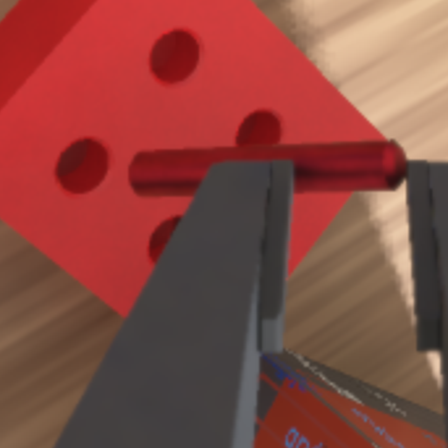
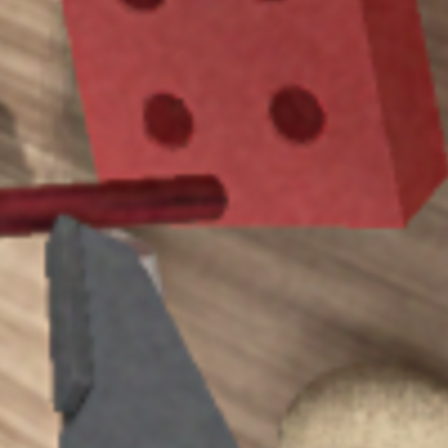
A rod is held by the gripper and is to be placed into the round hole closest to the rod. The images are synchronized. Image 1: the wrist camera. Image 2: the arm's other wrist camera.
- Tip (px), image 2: (219, 196)
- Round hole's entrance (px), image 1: (84, 167)
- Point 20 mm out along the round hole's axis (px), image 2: (226, 171)
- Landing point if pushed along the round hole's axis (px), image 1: (80, 132)
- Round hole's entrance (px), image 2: (294, 115)
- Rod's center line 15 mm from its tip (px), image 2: (101, 205)
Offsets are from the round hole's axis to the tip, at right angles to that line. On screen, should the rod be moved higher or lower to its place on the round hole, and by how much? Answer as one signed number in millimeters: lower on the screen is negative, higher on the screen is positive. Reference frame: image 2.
+4 mm
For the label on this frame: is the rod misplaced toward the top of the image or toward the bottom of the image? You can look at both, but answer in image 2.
Bottom
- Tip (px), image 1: (136, 174)
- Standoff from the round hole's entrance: 18 mm
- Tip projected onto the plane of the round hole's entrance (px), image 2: (279, 146)
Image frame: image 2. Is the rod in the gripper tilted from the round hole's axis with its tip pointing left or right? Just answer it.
Right
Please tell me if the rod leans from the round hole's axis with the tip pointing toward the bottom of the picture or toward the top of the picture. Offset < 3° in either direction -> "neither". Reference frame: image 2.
Down
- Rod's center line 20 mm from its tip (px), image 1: (288, 168)
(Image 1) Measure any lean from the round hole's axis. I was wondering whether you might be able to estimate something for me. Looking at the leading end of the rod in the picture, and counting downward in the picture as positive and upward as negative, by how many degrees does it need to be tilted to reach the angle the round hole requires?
-10.5°
